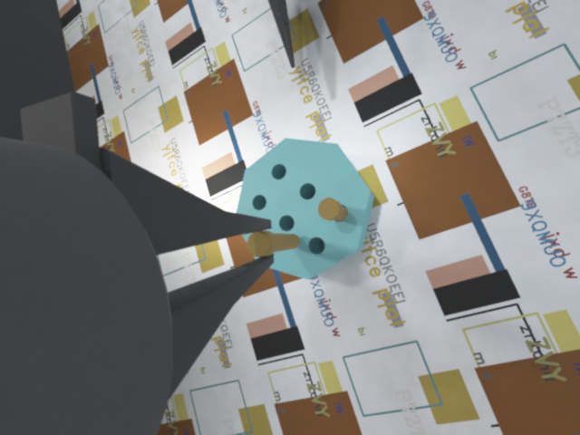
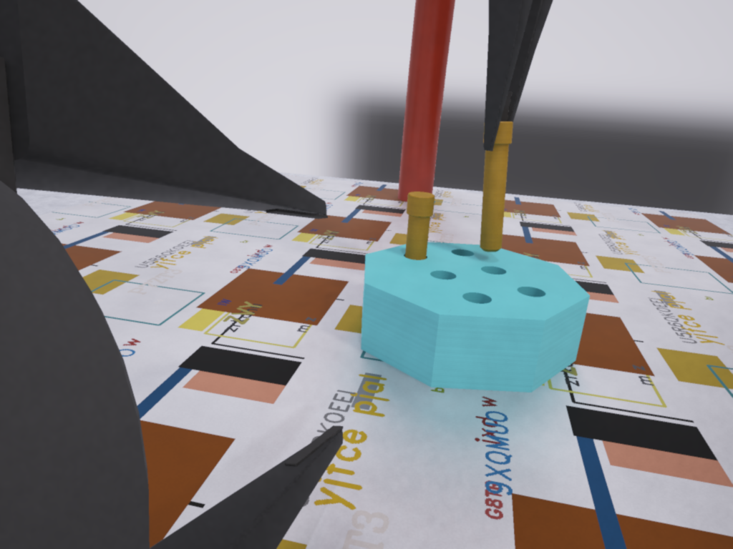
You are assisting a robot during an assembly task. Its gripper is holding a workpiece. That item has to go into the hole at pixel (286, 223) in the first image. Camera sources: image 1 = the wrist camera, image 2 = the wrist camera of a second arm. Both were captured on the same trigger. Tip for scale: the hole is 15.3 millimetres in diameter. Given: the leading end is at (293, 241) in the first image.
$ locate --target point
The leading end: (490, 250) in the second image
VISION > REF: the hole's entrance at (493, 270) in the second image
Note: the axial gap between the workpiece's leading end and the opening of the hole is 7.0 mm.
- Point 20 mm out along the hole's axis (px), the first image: (278, 222)
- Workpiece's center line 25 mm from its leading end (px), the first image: (284, 241)
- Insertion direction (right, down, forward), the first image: [0.36, 0.07, 0.93]
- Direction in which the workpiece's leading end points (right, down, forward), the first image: [0.28, 0.07, 0.96]
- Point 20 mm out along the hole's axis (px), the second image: (498, 238)
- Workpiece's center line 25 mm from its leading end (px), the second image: (492, 211)
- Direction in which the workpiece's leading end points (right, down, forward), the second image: [0.01, 0.95, 0.31]
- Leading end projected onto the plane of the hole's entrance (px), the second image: (488, 260)
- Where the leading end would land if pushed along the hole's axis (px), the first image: (295, 241)

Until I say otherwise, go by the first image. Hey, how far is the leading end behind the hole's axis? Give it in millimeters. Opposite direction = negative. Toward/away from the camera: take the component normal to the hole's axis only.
-9.6

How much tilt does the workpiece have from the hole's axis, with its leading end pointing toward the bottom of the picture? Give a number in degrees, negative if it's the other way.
0.2

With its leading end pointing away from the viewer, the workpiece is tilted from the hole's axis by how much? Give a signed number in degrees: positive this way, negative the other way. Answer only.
4.6

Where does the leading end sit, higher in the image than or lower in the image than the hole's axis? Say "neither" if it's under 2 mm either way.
Lower

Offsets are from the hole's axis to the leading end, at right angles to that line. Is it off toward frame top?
No

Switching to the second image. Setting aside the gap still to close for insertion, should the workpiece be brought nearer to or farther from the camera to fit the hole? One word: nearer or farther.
nearer

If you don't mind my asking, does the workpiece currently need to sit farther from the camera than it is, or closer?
closer

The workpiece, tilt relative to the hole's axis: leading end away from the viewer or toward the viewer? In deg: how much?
1.4° toward
